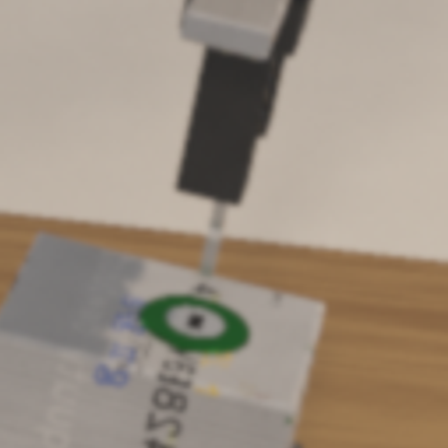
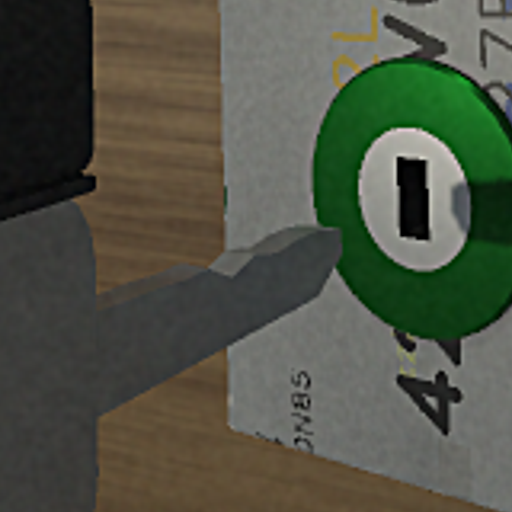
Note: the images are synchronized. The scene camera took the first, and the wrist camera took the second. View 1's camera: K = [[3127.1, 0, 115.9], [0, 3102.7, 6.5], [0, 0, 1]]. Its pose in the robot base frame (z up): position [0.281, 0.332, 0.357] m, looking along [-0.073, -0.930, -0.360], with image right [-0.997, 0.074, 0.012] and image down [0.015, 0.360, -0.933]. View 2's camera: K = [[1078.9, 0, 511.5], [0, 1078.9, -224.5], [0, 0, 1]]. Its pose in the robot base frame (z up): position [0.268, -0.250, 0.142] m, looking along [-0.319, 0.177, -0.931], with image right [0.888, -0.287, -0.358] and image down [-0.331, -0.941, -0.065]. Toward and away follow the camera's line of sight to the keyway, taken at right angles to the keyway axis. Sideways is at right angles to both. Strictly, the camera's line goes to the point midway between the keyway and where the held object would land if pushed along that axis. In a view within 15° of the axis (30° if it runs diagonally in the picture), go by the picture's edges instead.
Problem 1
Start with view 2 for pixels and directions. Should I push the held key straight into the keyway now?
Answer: Yes. It's lined up and straight, so push it straight in.
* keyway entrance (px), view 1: (195, 321)
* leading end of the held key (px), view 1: (205, 274)
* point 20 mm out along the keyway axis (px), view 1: (213, 240)
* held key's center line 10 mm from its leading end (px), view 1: (214, 233)
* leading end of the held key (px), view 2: (328, 239)
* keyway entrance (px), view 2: (413, 198)
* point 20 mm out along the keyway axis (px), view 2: (253, 275)
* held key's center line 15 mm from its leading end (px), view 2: (185, 309)
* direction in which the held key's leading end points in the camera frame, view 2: [0.51, 0.05, 0.86]
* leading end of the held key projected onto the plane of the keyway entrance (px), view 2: (413, 198)
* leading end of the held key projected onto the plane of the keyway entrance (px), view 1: (195, 321)
